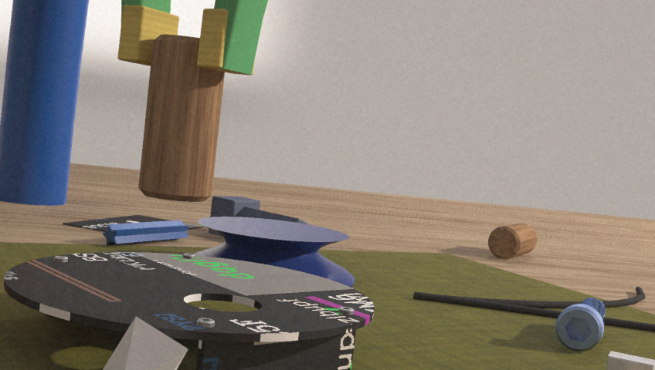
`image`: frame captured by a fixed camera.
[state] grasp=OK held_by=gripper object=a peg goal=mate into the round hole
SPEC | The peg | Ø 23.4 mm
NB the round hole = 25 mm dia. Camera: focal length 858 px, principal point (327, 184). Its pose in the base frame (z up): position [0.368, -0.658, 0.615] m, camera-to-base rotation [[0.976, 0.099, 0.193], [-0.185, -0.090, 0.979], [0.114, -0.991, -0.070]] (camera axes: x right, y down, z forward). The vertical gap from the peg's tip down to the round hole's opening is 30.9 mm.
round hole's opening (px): (223, 302)
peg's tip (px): (174, 197)
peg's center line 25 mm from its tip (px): (182, 120)
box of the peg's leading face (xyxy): [144, 193, 204, 201]
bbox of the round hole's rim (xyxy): [183, 293, 262, 311]
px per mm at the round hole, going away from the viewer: 0.7
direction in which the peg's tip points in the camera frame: [-0.11, 0.99, 0.07]
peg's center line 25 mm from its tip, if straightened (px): (182, 120)

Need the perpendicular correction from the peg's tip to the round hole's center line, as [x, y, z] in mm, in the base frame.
[18.3, -9.5, 0.0]

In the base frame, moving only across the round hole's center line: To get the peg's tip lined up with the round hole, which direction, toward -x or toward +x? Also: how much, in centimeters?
+x, 1.83 cm

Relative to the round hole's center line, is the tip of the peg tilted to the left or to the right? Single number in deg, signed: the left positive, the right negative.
0

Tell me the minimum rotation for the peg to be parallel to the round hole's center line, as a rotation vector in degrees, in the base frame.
[0, 0, 0]

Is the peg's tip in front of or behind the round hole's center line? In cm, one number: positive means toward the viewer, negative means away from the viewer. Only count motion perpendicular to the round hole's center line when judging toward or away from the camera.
-0.85

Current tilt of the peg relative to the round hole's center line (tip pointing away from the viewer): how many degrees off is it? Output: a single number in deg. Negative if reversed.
0

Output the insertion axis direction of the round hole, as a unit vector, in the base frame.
[0.00, 0.00, -1.00]
